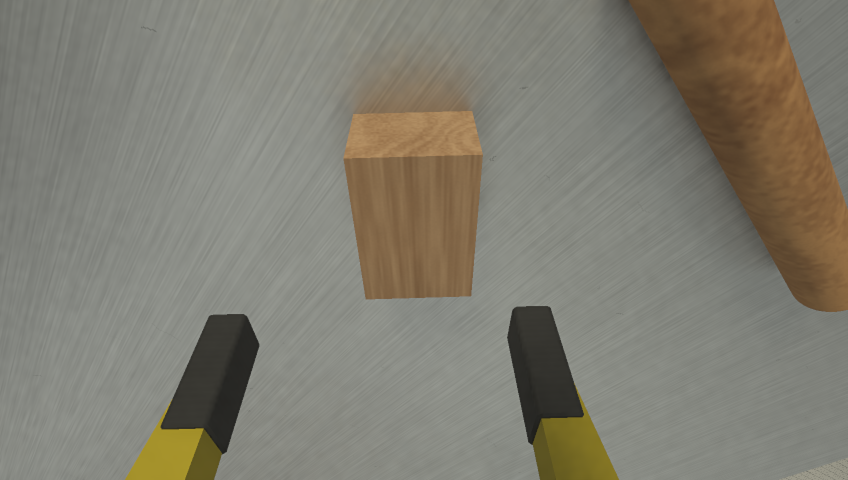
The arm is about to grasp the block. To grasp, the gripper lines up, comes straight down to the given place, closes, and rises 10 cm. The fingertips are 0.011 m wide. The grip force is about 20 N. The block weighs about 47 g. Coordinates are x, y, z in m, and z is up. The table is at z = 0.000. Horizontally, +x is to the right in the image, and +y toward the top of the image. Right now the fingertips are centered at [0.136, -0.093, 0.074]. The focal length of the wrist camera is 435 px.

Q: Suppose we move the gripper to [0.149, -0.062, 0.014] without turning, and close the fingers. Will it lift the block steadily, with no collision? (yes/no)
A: no
